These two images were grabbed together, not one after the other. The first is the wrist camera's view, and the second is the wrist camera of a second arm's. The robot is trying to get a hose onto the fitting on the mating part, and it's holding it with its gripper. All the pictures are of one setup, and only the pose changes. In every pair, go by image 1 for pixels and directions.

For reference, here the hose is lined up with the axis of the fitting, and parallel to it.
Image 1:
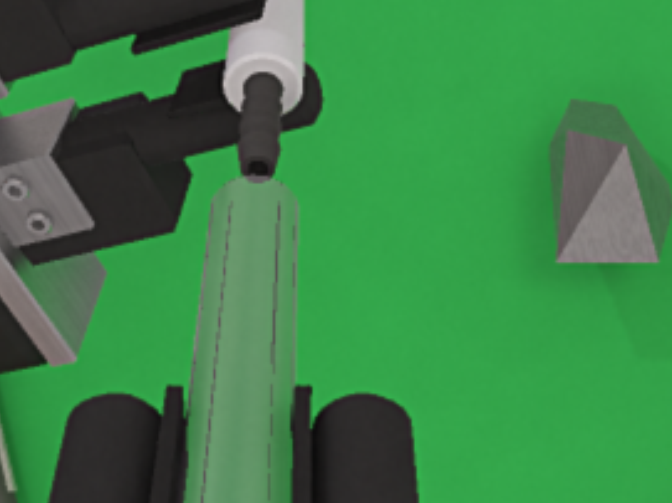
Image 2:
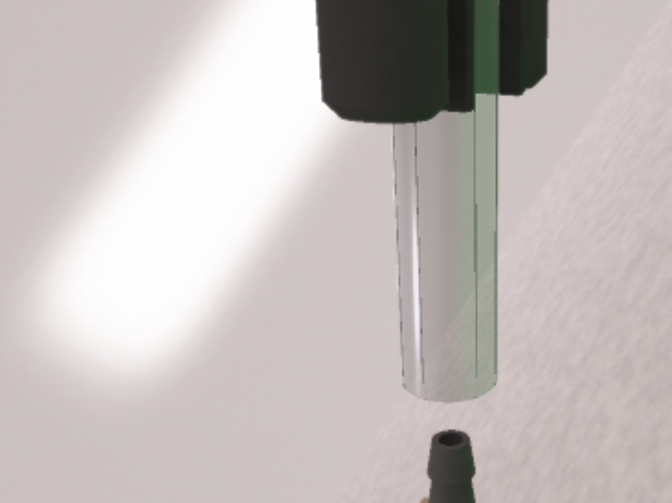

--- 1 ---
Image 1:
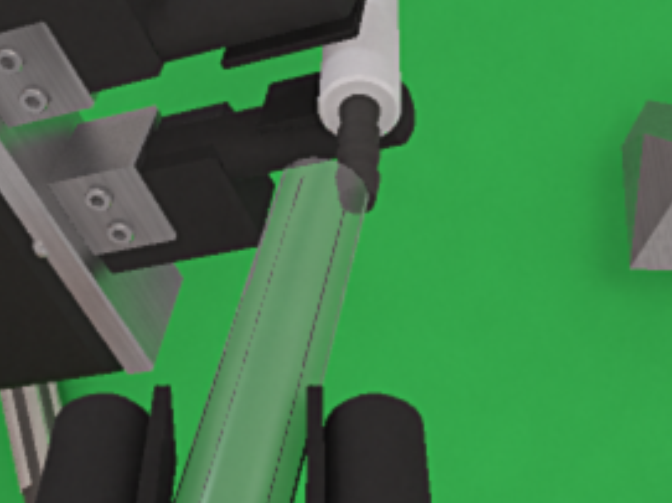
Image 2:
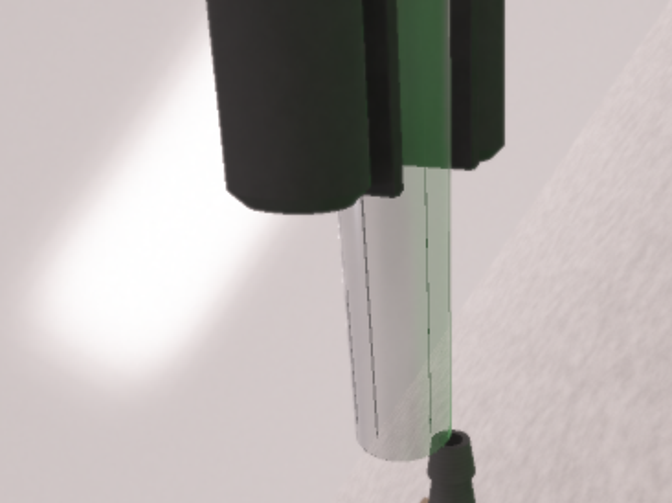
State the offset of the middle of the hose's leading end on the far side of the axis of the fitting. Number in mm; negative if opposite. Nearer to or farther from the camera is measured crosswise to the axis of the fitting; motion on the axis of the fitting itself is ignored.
-3.9
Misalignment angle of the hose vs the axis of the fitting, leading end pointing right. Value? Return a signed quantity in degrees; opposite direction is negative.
10
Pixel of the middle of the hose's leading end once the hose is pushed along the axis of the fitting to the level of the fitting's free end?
[325, 175]
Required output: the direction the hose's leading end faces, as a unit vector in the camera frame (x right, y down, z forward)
[0.21, -0.57, 0.79]

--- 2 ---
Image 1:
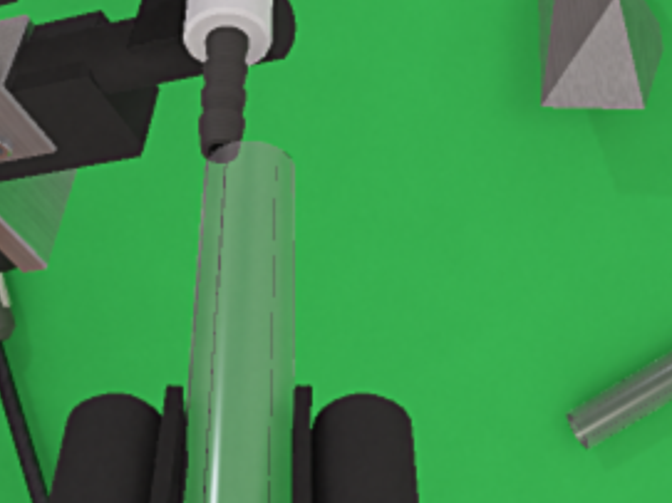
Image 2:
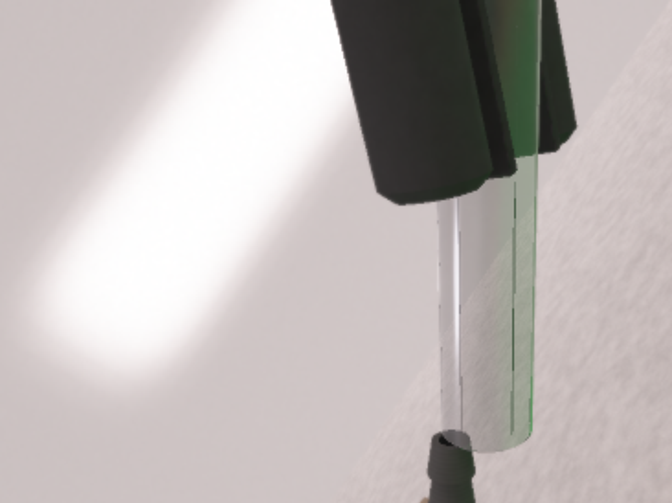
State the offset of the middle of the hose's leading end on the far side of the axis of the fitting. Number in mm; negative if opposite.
2.9
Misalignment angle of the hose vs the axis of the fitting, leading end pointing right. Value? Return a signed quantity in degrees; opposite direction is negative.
0
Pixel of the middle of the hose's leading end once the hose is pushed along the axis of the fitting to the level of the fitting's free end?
[250, 167]
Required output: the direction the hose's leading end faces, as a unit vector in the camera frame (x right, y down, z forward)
[-0.01, -0.66, 0.76]
